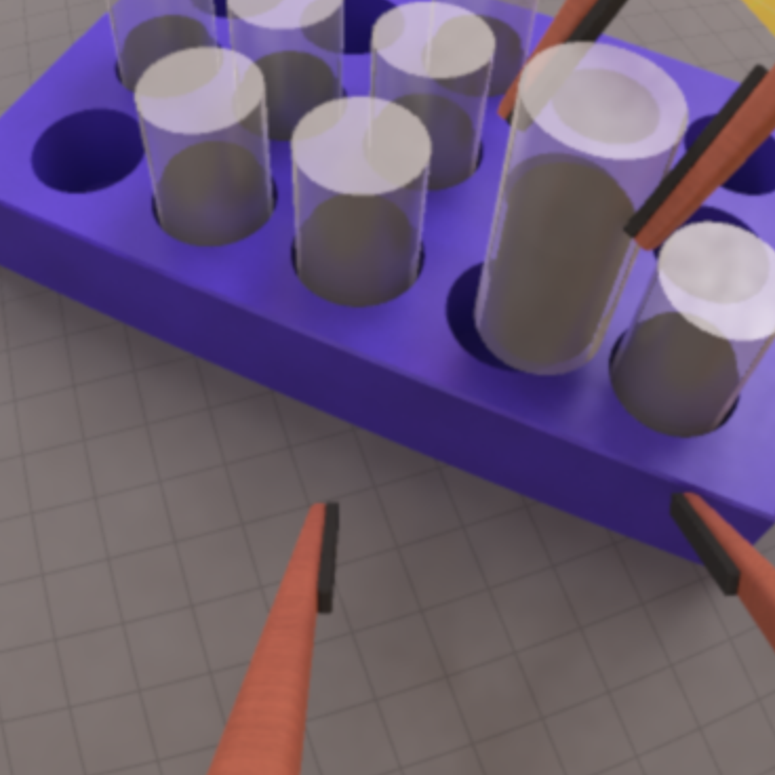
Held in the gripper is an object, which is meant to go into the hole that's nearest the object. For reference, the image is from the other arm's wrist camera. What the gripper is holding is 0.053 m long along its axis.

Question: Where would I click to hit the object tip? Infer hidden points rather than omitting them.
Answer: x=539, y=321
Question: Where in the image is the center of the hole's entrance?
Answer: x=514, y=312
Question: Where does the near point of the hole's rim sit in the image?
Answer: x=497, y=368
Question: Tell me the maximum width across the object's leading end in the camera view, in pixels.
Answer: 118 px
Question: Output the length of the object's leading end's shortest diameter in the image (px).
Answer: 95 px
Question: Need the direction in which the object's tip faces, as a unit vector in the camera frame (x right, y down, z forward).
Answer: [-0.03, 0.60, 0.80]
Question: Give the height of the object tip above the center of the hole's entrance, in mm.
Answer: 5.9 mm
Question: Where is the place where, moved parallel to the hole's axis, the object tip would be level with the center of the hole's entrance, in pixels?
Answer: x=533, y=340
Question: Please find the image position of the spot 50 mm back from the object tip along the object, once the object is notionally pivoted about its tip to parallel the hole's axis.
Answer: x=600, y=111
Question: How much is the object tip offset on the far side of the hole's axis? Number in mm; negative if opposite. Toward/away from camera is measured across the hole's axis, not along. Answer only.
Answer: -4.7
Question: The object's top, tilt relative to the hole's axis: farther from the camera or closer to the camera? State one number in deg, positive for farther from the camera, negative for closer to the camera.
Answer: 0
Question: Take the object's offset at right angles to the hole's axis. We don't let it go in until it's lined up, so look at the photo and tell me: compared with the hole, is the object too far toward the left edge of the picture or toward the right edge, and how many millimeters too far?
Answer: Toward the right edge, 4.8 mm
